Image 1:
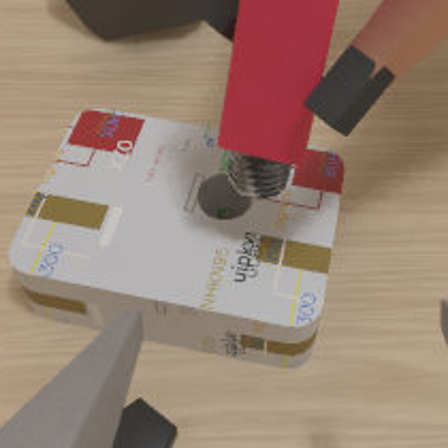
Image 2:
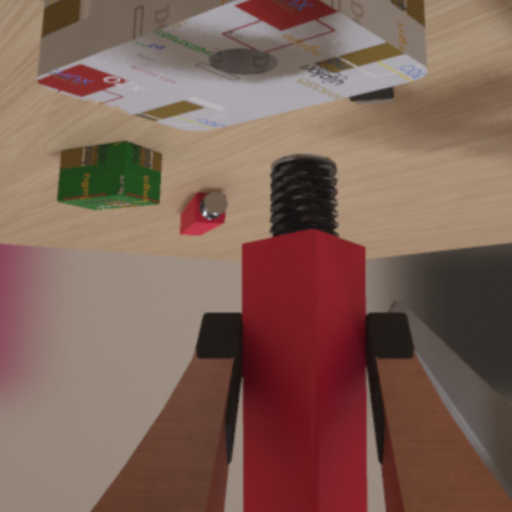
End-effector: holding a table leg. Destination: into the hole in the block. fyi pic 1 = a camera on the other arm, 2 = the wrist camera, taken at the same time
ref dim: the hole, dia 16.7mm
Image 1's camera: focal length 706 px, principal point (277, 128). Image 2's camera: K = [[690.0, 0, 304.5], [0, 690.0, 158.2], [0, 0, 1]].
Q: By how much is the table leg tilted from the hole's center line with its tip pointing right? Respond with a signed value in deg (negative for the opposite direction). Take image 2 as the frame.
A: 0
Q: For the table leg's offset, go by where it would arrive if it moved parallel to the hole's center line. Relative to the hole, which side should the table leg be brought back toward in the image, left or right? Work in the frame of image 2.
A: Left
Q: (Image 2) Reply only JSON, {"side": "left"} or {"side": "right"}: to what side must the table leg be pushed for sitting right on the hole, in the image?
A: {"side": "left"}
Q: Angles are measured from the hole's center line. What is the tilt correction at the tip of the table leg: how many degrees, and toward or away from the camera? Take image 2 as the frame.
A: 7° toward the camera
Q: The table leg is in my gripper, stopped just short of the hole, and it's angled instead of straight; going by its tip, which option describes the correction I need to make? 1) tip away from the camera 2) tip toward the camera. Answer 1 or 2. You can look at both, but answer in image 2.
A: 2
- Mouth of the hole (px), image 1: (225, 196)
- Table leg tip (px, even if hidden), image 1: (257, 177)
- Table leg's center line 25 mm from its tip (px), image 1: (270, 109)
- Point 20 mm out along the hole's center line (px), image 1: (224, 154)
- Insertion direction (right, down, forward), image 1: [-0.05, 0.64, 0.77]
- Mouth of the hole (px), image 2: (243, 62)
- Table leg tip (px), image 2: (303, 165)
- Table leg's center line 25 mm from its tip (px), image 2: (304, 271)
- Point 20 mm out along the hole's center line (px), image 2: (241, 142)
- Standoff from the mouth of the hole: 25.3 mm
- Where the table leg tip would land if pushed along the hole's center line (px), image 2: (303, 63)
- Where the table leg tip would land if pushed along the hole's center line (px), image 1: (255, 229)
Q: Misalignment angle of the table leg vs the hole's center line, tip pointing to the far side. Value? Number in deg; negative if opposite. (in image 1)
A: -4
